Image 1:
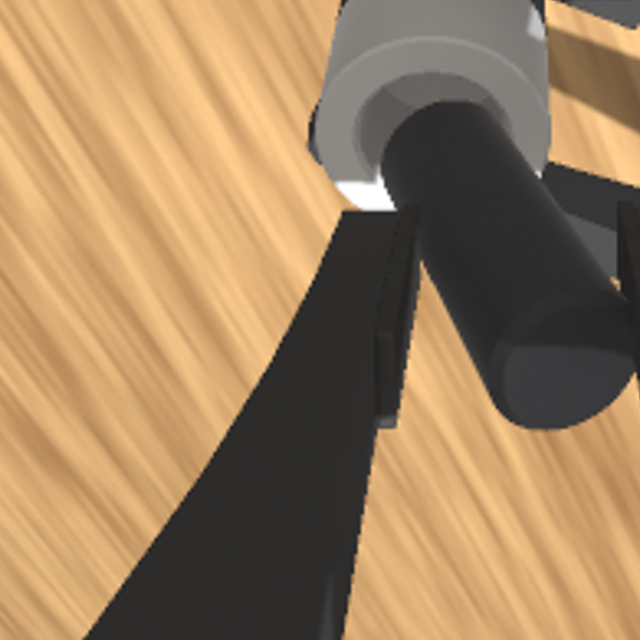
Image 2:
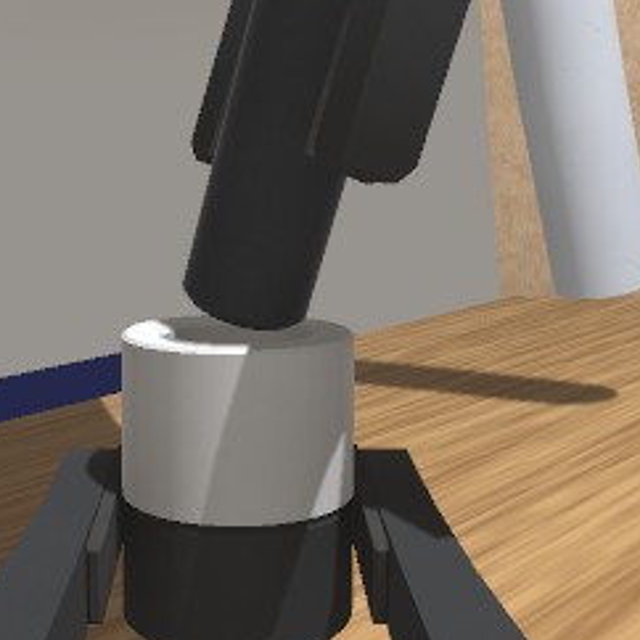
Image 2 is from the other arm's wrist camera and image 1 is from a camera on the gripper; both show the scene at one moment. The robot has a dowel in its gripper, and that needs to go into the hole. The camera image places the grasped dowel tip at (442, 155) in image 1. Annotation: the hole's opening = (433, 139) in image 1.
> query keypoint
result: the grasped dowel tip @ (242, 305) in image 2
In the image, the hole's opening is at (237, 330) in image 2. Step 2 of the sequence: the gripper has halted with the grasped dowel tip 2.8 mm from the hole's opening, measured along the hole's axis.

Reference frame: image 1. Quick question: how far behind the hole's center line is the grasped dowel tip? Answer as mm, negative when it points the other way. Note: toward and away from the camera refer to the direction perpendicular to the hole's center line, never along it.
-0.1
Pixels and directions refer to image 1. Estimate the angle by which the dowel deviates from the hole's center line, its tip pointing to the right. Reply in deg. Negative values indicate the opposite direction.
-19
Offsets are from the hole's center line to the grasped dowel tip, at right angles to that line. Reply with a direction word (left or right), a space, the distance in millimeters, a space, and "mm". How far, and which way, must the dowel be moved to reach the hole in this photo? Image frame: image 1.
left 1.1 mm
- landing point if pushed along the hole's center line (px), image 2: (242, 331)
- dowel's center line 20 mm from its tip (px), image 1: (504, 258)
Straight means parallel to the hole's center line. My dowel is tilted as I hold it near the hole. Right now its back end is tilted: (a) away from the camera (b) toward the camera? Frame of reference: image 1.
b
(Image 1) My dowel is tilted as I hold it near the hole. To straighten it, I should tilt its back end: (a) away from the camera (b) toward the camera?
a
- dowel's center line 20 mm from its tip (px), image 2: (290, 130)
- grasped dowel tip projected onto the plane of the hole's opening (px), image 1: (443, 138)
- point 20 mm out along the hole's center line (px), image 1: (423, 266)
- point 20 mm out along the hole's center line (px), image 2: (237, 146)
